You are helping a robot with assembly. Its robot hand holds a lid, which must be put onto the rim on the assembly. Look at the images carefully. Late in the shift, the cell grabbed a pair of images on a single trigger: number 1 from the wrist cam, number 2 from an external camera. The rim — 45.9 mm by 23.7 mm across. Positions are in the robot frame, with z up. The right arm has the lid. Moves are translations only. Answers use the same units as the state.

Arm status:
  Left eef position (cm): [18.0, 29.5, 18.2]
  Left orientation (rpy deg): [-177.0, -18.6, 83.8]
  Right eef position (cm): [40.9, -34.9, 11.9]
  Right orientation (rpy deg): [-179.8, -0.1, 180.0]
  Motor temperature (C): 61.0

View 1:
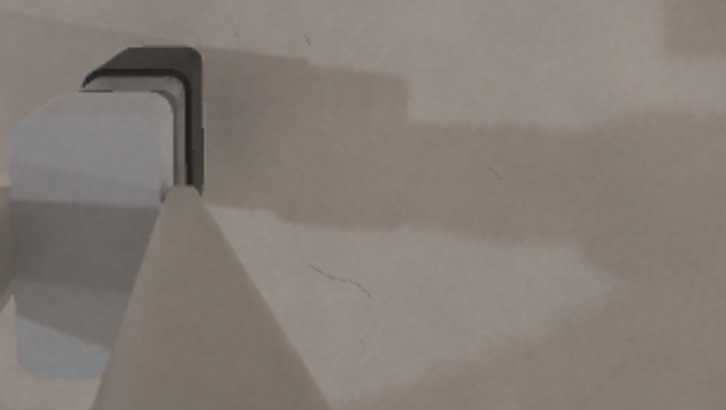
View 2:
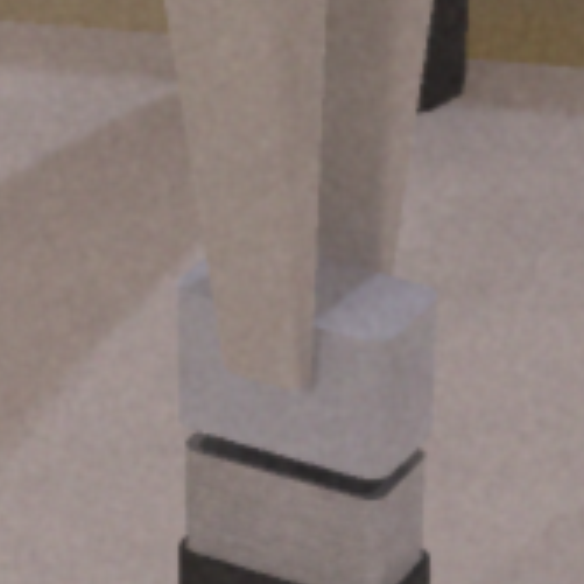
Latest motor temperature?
61.0 C

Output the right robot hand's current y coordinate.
-34.9
